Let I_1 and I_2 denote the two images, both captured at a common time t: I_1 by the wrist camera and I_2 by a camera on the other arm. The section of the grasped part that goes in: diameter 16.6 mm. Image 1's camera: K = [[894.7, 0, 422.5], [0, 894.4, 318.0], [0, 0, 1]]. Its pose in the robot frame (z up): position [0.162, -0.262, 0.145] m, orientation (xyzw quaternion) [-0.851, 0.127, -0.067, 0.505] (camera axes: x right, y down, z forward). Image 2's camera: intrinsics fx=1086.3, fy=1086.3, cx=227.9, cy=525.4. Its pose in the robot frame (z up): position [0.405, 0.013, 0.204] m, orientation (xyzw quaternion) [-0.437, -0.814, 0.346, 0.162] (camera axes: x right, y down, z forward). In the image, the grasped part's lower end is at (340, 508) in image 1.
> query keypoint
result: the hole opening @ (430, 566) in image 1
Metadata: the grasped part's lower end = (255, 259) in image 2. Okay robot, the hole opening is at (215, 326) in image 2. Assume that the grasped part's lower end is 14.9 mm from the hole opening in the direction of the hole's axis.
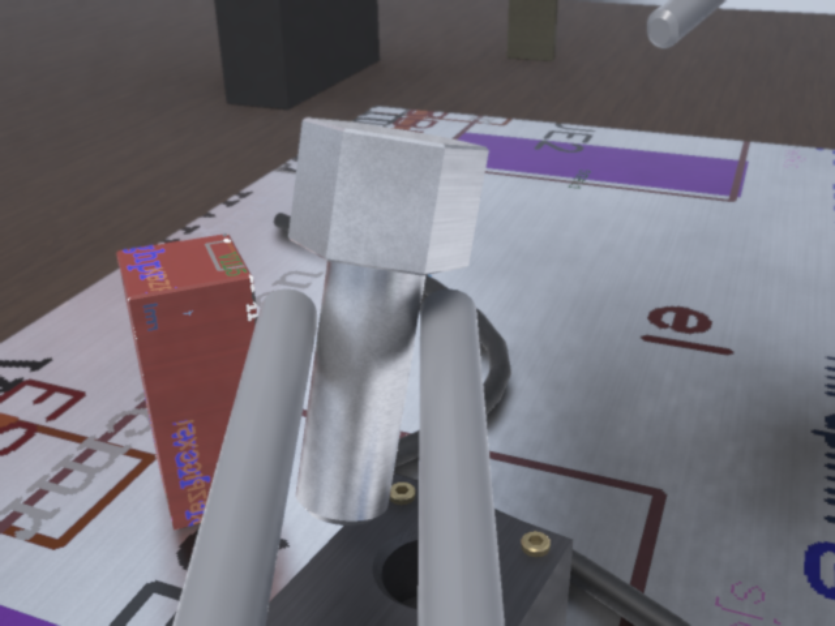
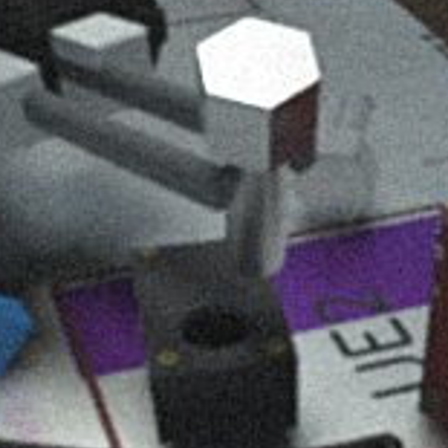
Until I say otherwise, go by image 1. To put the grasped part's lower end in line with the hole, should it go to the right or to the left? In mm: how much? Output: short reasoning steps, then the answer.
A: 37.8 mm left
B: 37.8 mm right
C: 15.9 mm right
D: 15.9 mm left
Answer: Tip at (340, 508), hole at (430, 566)
Gap along the axis ≈ 14.9 mm
Pushed straight in, it lands at (345, 570)
Its miss has a component of 85.3 px to the left
Scale that way ≈ 5.35 px/mm
Offset = 85.3 / 5.35 = 15.9 mm
Answer: C

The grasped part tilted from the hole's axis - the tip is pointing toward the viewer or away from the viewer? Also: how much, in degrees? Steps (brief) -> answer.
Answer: If it were straight, the grasped part would be seen about 50° from end-on
It's seen about 63° from end-on
Its top leans 63 - 50 = 13° away from the viewer, so its tip points toward the viewer
Answer: 13° toward

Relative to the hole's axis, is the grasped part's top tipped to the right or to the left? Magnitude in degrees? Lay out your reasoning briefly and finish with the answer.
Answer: Tip at (340, 508)
50 mm back along its center line: (381, 234)
If it were straight, that would be at (321, 253)
The difference has a component of 59.1 px to the right
At about 6.33 px/mm, that's 59.1 / 6.33 = 9.3 mm
Its top leans asin(9.3 / 50) = 11° that way, so its tip points to the left
Answer: 11° right
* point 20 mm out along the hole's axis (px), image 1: (429, 482)
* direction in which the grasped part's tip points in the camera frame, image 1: [-0.16, 0.96, 0.24]
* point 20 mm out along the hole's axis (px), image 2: (212, 265)
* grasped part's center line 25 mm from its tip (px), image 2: (256, 195)
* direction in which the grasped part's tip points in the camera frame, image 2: [0.01, 0.46, 0.89]
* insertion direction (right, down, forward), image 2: [0.04, 0.71, 0.71]
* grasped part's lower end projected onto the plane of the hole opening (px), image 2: (256, 304)

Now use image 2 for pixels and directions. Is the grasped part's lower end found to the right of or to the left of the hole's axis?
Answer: right

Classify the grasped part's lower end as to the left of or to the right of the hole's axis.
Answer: right
